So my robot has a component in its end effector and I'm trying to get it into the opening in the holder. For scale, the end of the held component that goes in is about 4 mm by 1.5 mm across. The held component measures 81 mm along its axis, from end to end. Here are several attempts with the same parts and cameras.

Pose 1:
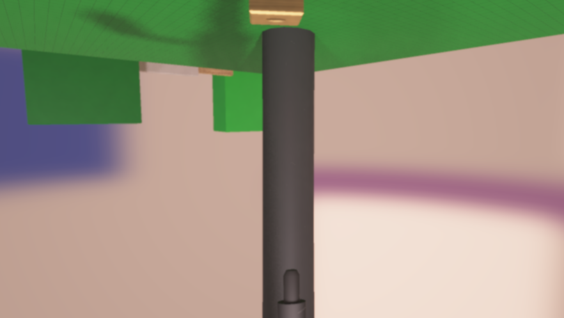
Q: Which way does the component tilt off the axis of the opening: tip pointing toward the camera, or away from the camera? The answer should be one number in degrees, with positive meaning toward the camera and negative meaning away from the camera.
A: -1.4

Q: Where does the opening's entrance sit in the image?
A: [275, 19]

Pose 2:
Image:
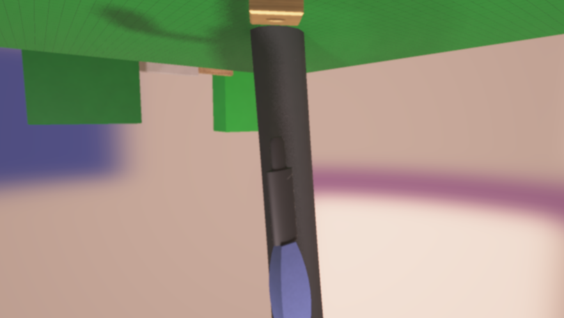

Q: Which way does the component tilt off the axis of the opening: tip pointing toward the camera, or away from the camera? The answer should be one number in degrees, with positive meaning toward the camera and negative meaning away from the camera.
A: 2.9

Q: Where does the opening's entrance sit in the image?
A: [275, 19]

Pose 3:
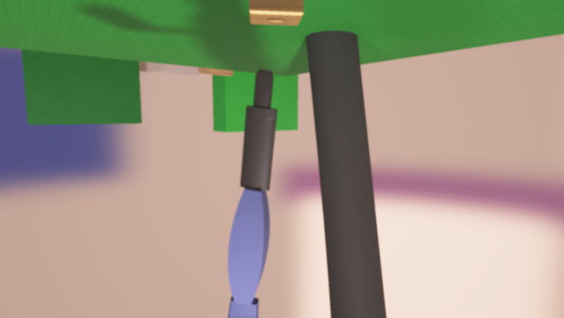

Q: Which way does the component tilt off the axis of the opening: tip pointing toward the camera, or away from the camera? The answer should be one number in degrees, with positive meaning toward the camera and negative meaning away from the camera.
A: 8.0

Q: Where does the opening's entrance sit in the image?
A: [275, 19]

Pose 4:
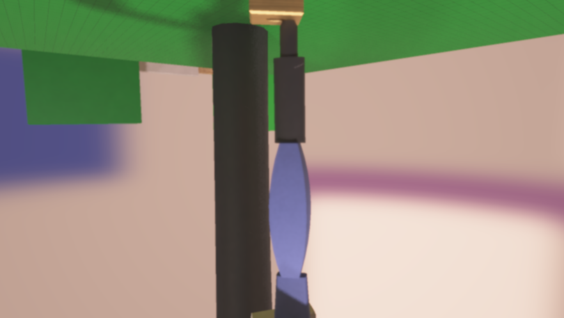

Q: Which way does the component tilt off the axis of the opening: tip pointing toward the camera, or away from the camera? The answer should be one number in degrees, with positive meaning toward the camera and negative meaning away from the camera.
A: -2.7

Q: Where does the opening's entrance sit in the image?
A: [275, 19]

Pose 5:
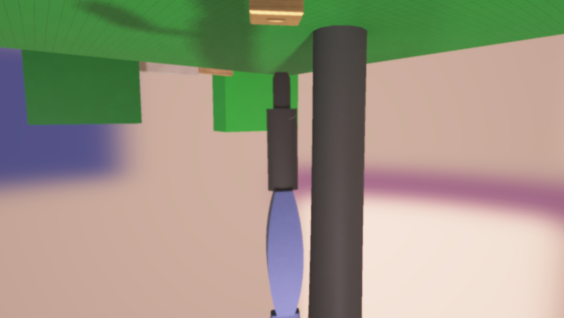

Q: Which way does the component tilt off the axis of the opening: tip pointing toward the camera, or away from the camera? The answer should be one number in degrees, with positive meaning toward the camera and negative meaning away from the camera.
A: 0.2

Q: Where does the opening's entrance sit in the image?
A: [275, 19]

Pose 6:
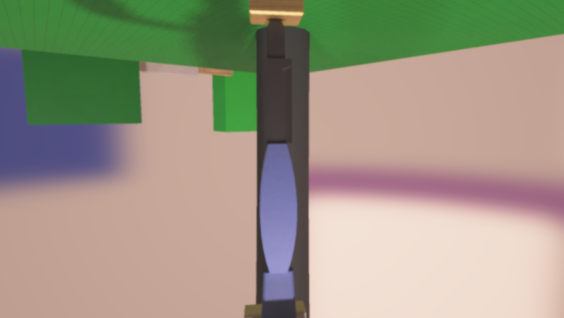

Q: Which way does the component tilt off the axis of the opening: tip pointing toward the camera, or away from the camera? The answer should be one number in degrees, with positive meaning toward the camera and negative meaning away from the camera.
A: 0.0

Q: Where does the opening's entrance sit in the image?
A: [275, 19]

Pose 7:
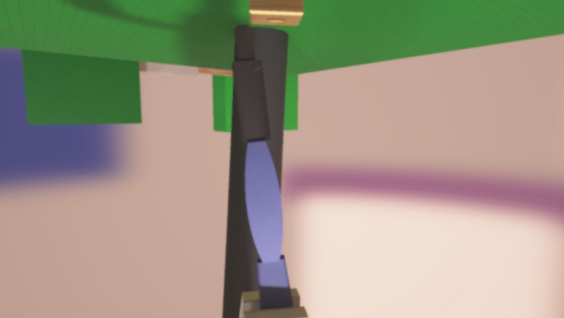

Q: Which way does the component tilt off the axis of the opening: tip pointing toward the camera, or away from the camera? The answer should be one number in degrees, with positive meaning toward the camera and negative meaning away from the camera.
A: 1.5

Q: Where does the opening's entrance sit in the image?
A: [275, 19]

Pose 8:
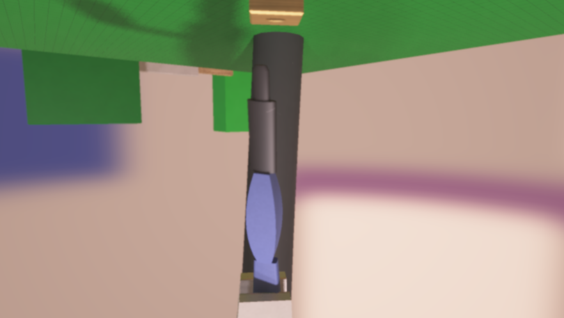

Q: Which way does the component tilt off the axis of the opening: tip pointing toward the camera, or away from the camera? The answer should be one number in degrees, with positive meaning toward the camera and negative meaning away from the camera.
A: 19.8

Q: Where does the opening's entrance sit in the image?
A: [275, 19]
